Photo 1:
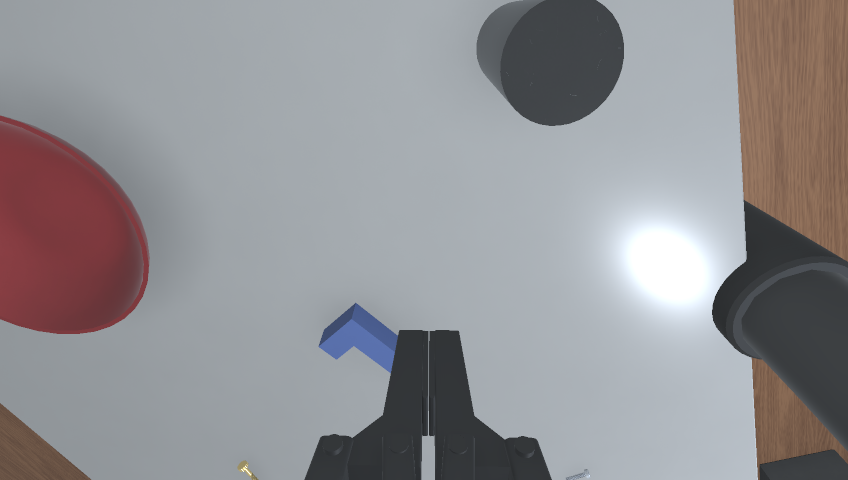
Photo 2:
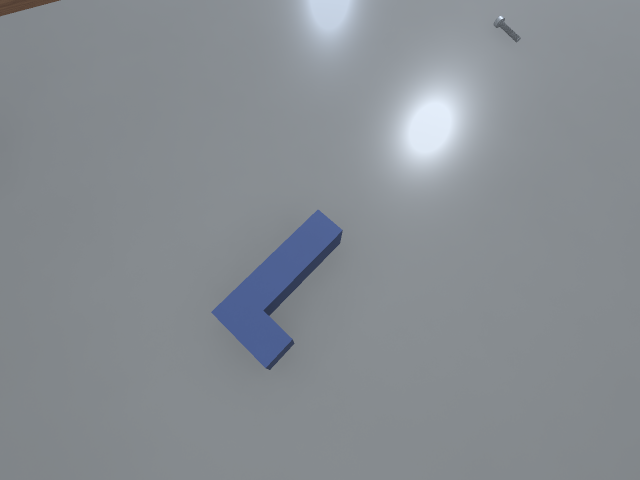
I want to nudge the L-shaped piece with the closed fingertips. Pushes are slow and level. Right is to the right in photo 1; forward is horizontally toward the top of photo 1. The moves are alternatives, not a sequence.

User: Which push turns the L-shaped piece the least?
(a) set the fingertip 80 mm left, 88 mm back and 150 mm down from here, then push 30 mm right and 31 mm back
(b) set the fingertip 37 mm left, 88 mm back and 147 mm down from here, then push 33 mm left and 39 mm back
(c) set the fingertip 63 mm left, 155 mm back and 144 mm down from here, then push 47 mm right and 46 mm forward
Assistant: (a)

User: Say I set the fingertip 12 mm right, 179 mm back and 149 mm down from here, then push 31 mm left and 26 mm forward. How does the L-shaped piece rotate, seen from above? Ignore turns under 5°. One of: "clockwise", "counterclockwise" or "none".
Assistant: none

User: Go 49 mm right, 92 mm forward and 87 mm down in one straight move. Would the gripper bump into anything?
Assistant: Yes.
